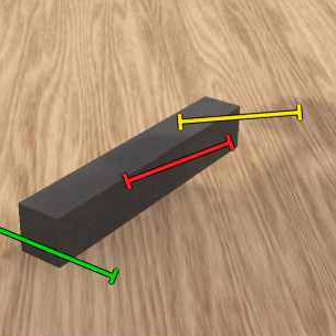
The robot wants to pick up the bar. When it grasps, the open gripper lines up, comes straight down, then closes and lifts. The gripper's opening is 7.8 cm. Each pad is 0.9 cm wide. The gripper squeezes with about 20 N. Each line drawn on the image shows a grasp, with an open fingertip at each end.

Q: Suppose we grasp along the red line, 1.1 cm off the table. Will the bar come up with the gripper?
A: No
